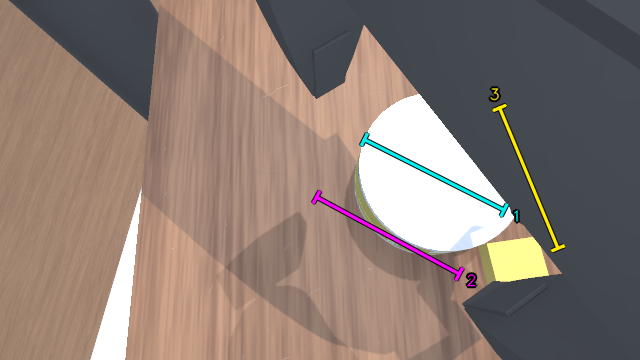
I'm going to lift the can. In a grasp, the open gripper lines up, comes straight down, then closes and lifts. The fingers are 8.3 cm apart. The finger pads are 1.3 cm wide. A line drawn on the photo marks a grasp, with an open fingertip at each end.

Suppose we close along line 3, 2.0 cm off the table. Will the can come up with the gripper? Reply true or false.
false
